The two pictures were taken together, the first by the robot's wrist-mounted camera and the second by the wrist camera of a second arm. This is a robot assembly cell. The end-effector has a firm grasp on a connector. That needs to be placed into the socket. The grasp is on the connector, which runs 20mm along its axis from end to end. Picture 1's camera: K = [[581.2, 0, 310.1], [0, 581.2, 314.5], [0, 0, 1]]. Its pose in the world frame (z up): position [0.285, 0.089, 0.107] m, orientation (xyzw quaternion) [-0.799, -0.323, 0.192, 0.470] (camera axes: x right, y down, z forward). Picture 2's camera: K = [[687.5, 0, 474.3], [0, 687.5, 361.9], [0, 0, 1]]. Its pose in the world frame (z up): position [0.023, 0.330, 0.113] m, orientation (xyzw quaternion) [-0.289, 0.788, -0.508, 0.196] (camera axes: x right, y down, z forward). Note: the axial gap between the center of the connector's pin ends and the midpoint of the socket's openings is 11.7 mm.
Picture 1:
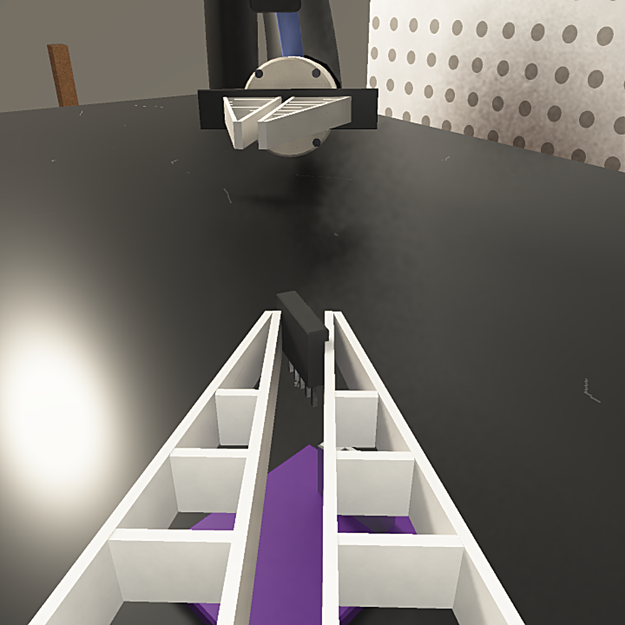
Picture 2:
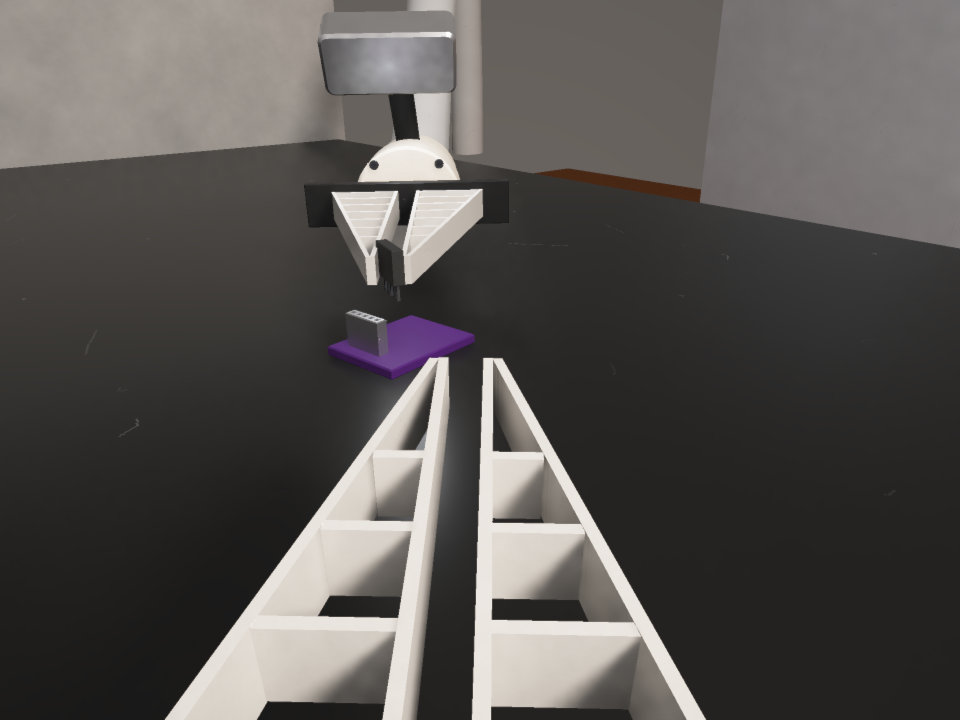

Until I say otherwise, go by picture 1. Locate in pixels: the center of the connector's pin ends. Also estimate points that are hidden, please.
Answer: (302, 387)

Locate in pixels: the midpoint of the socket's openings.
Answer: (357, 459)

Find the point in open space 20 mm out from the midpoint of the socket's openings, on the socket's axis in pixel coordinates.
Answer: (361, 384)

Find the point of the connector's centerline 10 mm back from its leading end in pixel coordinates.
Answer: (301, 349)

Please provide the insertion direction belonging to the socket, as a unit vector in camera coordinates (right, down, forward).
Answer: [0.00, 0.87, 0.48]

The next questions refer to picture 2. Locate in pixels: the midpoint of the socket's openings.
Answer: (365, 315)

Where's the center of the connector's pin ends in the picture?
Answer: (392, 295)

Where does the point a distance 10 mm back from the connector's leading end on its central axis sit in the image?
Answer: (390, 269)

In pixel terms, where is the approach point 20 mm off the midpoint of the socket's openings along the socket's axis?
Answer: (361, 267)

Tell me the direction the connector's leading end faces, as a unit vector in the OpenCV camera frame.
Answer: [0.02, 0.91, 0.41]

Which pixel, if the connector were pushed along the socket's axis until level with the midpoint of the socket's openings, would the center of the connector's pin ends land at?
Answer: (394, 324)

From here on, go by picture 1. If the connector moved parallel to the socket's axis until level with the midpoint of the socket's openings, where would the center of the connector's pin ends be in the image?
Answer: (302, 427)

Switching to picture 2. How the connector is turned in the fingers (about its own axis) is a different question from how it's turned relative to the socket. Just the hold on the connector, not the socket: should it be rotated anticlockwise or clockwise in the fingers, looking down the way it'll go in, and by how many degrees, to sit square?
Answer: Clockwise, 24°

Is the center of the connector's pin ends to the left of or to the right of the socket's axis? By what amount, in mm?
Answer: 11.0 mm right

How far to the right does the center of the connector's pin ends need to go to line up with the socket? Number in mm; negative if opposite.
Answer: -11.0

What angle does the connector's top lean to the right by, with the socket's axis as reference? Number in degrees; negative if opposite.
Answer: 0

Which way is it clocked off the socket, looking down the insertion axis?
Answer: Clockwise

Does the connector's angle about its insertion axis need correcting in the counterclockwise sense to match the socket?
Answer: Yes.

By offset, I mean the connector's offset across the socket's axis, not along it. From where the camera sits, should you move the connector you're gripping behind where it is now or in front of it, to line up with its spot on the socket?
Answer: Behind
